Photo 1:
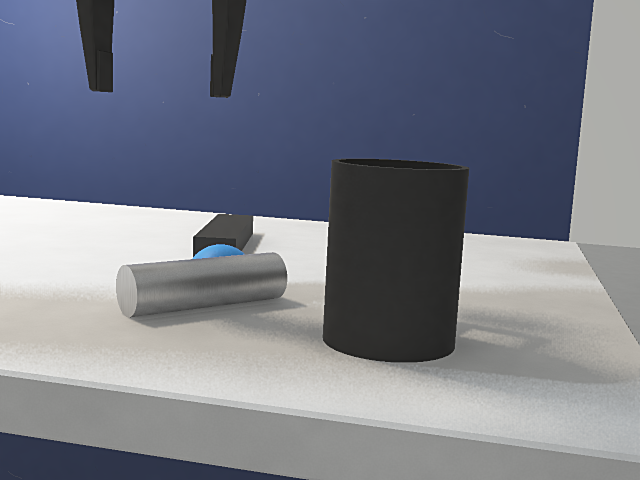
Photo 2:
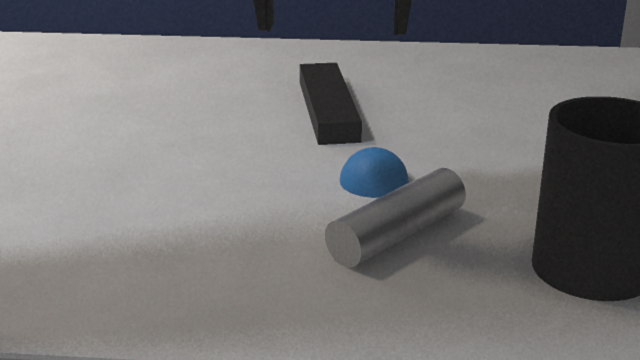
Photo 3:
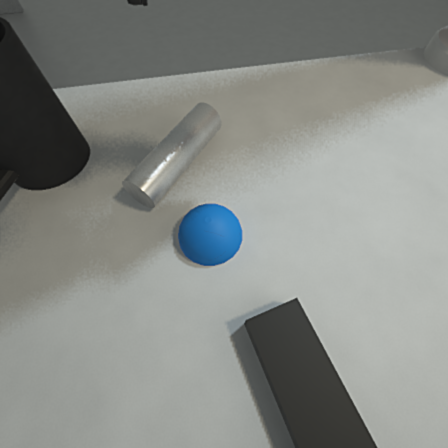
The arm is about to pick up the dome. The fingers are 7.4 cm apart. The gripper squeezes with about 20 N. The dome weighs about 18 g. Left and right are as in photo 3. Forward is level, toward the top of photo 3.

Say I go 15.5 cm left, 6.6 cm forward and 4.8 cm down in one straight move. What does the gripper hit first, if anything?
The mug
